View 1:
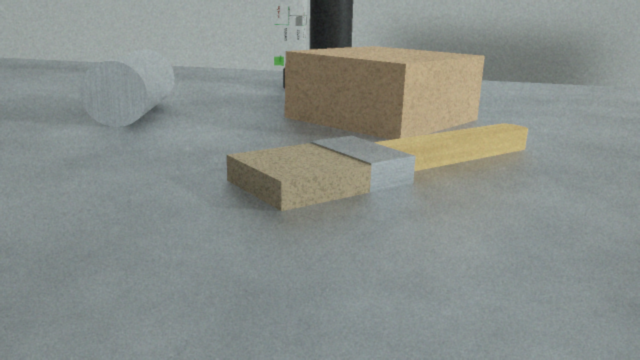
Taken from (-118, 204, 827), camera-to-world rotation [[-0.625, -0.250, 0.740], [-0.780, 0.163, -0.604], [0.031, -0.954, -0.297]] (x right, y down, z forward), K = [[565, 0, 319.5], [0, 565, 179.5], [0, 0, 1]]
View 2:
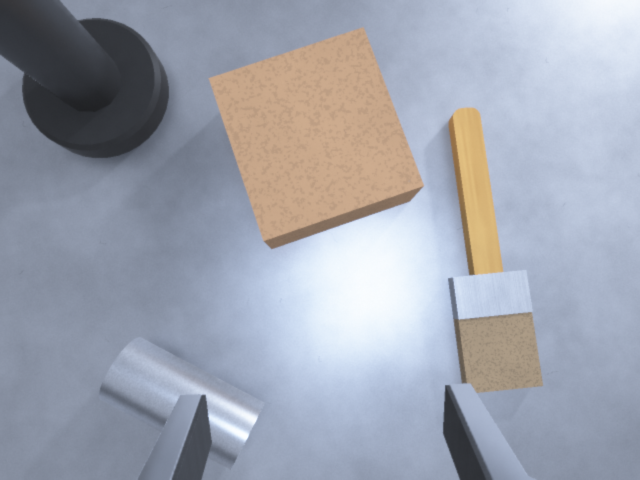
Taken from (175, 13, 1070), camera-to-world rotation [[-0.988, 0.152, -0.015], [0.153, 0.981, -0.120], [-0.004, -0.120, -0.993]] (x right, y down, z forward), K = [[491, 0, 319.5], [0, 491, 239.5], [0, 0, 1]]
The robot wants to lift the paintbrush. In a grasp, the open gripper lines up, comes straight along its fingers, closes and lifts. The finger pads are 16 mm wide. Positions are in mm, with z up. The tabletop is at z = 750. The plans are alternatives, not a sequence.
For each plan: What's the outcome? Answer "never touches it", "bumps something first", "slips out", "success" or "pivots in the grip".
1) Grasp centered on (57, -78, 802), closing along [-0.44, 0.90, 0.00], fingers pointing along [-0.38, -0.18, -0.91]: never touches it
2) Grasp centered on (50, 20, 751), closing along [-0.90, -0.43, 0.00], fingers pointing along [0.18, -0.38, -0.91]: bumps something first
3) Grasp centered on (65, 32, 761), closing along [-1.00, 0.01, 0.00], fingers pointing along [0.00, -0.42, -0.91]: success
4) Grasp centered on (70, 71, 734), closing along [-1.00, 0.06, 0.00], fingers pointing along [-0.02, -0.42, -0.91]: bumps something first
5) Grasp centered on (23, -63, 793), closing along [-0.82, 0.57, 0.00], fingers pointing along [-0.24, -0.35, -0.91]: never touches it
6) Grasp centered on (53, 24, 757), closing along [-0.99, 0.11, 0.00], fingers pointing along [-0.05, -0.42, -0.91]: bumps something first
